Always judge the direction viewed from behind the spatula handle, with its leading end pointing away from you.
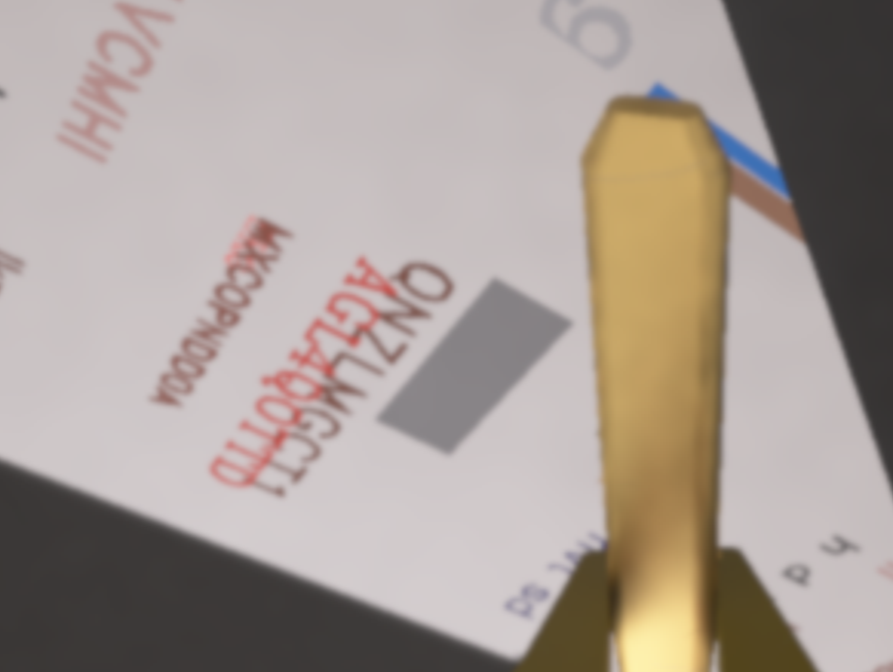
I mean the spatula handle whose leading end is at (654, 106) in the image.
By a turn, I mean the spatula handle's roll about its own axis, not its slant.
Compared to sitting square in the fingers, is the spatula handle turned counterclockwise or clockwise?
counterclockwise

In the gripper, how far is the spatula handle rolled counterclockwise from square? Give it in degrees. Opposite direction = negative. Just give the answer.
+16
